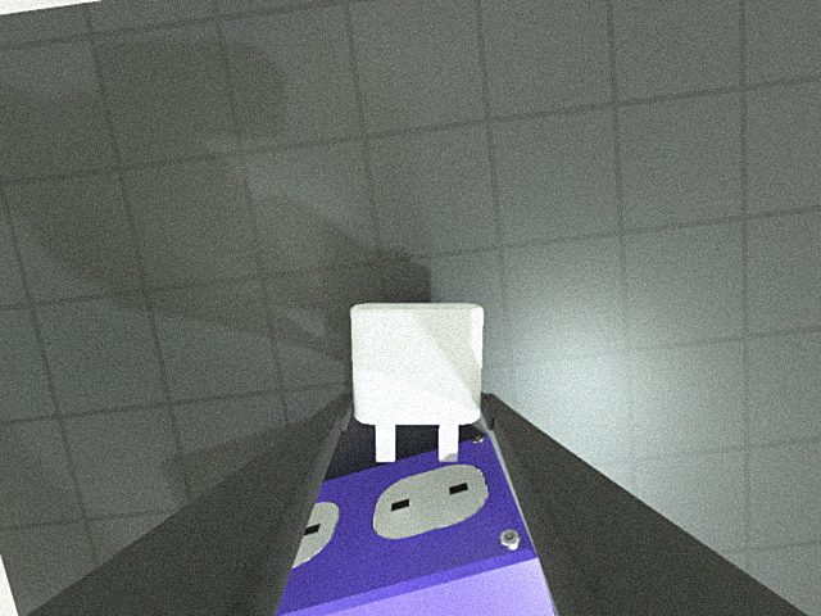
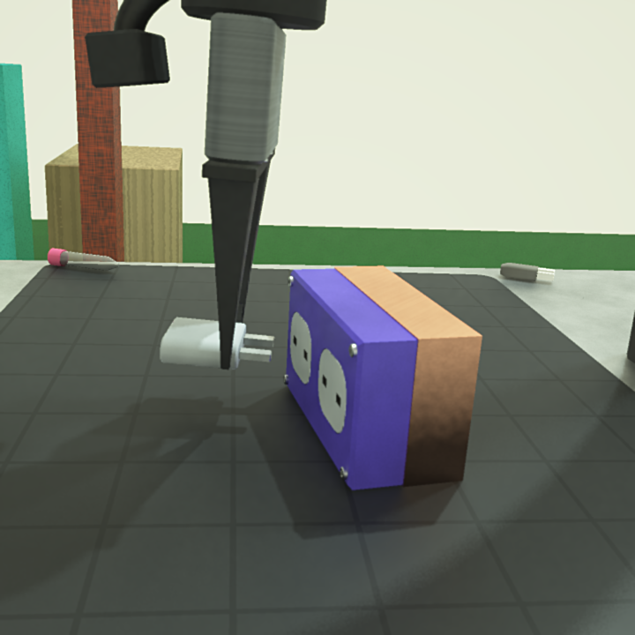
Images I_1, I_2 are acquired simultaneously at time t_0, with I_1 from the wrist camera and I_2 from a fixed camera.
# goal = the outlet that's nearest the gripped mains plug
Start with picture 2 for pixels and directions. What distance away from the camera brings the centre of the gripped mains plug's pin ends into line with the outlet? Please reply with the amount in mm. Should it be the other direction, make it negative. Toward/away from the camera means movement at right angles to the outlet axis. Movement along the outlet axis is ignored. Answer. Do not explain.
0.0
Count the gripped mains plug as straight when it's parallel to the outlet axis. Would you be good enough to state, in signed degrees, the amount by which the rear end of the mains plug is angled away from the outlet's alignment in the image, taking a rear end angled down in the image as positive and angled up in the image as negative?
-8°
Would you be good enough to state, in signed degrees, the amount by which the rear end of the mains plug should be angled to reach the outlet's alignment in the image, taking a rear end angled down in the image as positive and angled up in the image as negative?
+8°
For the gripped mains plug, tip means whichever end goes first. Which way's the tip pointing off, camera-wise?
Toward the camera.
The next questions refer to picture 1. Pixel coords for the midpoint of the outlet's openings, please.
(429, 496)
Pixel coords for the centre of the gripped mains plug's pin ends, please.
(417, 459)
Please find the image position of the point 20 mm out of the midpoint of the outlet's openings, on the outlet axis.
(413, 446)
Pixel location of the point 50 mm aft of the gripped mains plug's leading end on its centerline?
(417, 322)
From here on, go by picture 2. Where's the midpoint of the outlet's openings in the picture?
(300, 347)
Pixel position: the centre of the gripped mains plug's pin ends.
(272, 348)
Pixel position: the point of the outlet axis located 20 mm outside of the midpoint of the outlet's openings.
(263, 349)
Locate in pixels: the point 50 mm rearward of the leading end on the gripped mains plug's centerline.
(178, 339)
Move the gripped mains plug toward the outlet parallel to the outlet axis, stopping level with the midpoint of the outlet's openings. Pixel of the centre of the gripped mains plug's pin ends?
(300, 347)
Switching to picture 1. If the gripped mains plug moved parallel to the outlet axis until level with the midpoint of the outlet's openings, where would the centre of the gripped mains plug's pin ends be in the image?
(429, 496)
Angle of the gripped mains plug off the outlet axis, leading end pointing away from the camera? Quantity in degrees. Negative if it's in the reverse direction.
5
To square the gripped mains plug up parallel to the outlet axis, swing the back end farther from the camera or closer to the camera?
Farther
